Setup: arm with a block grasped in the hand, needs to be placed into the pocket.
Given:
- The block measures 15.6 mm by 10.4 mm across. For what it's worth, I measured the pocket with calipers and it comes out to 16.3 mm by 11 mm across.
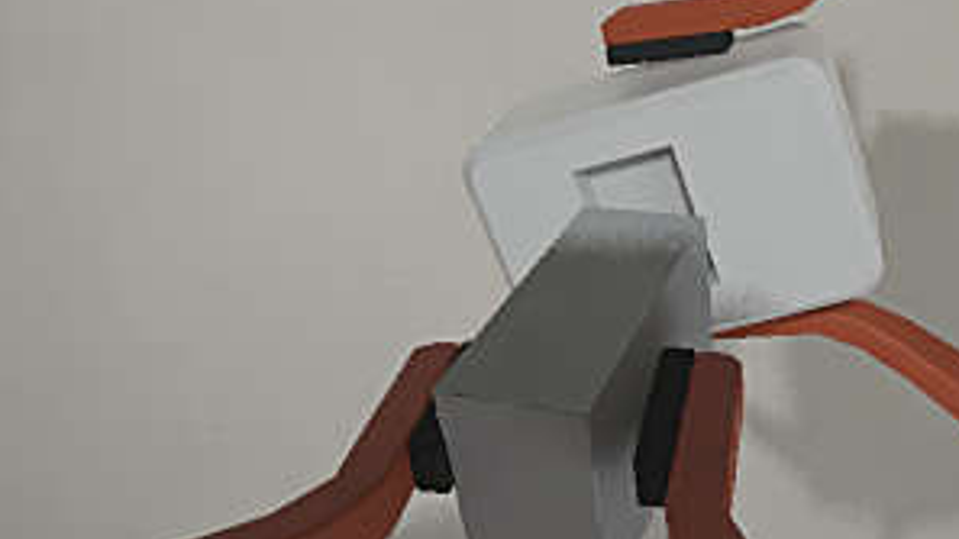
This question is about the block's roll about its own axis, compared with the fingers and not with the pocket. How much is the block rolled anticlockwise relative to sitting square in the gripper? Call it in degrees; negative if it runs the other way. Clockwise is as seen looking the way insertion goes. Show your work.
Across its leading end, its midline runs from (593, 287) to (710, 300)
Square in the fingers, that would run from (592, 287) to (710, 300)
So it's rolled about 0°
Answer: 0
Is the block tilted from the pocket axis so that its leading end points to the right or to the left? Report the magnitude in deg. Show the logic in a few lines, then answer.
Leading end at (650, 294)
20 mm back along its center line: (564, 435)
If it were straight, that would be at (609, 429)
The difference has a component of 41.6 px to the left
At about 14.67 px/mm, that's 41.6 / 14.67 = 2.8 mm
Its rear end leans asin(2.8 / 20) = 8° that way, so its leading end points to the right
Answer: right, 8 deg
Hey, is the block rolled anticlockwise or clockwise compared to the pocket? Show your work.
Across its leading end, its midline runs from (593, 287) to (710, 300)
Matched to the pocket, that would run from (596, 302) to (707, 285)
So it's rolled about 16° clockwise
Answer: clockwise
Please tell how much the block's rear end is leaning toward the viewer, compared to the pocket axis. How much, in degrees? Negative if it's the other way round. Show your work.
If it were straight, the block would be seen about 29° from end-on
It's seen about 35° from end-on
Its rear end leans 35 - 29 = 6° away from the viewer, so its leading end points toward the viewer
Answer: -6
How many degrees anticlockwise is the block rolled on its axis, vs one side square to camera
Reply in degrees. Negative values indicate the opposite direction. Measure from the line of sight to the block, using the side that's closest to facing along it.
31
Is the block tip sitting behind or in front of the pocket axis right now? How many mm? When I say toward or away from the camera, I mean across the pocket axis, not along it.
in front, 5.7 mm
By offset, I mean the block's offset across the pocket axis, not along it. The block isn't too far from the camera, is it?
No, it isn't.
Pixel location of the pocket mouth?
(647, 228)
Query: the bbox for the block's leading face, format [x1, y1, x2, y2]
[584, 205, 715, 378]
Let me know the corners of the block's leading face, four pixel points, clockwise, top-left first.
(584, 205), (706, 215), (715, 378), (601, 364)
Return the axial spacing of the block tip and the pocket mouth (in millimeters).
23.4 mm
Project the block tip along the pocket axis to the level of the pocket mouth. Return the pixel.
(683, 188)
